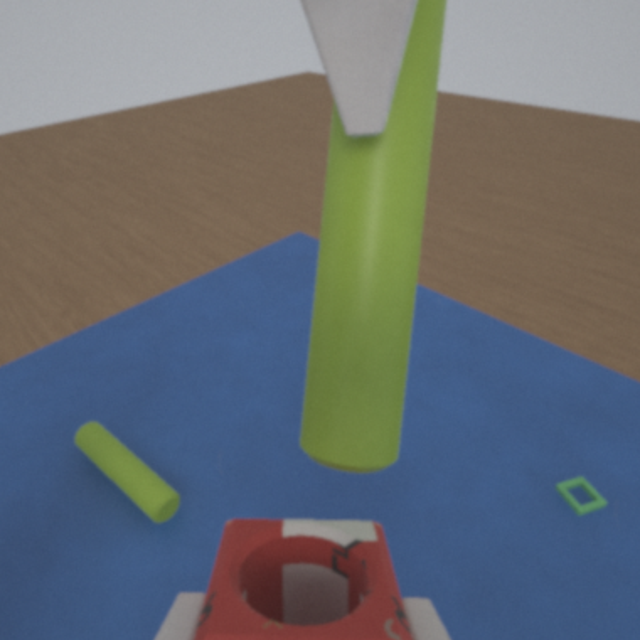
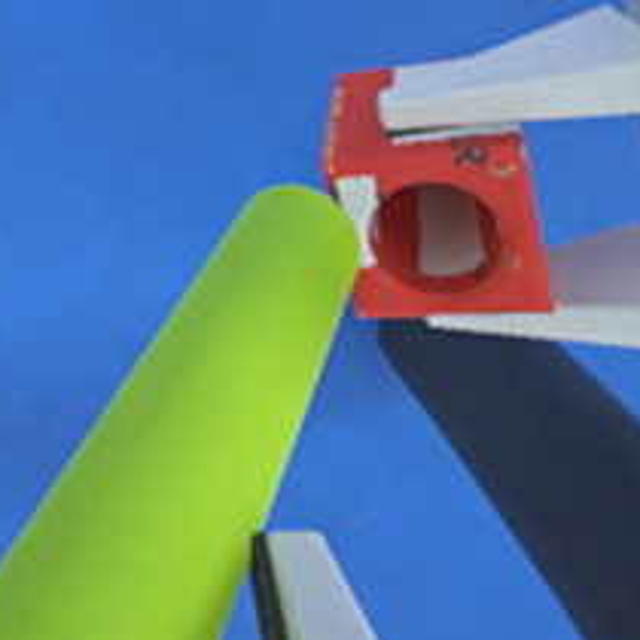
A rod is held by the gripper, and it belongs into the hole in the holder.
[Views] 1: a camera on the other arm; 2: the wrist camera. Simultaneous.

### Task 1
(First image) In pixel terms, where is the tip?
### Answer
[347, 457]

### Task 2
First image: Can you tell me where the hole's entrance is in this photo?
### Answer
[302, 567]

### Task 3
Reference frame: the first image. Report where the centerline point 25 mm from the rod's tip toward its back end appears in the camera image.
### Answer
[358, 346]

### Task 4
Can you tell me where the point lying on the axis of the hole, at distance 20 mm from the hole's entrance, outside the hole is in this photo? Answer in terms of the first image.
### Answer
[302, 464]

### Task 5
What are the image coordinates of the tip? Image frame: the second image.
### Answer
[300, 236]

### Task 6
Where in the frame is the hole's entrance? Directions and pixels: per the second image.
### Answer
[434, 244]

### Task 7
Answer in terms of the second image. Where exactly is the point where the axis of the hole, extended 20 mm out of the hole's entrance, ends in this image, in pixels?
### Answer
[438, 309]

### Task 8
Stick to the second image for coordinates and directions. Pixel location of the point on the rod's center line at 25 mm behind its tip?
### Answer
[263, 307]

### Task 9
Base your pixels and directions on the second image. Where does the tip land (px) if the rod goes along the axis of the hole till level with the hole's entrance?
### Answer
[306, 205]

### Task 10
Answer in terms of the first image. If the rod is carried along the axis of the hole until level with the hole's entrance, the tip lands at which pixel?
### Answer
[346, 503]

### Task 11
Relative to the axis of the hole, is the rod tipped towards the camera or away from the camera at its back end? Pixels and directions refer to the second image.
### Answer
Towards

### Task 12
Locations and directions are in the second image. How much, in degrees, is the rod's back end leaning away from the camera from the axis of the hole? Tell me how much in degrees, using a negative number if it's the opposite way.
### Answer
-4

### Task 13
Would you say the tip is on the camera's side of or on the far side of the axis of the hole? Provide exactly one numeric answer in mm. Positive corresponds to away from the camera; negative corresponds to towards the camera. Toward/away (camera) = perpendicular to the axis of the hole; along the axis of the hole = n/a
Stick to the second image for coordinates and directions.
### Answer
-4.4

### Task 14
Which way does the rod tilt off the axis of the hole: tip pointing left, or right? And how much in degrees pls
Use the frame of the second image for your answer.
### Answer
7 deg right

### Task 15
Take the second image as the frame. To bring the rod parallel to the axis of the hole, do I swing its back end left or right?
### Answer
Right

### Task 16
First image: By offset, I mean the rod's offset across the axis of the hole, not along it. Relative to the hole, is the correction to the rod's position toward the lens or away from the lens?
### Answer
Toward the lens

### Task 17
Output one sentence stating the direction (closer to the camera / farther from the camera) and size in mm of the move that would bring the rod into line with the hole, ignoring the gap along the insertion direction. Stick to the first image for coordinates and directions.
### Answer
Move it 21.9 mm closer to the camera.

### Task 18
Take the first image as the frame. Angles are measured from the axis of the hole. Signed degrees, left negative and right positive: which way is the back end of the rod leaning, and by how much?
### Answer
+5°

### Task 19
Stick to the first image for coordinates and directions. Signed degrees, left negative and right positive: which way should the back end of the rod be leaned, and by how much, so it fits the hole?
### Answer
-5°
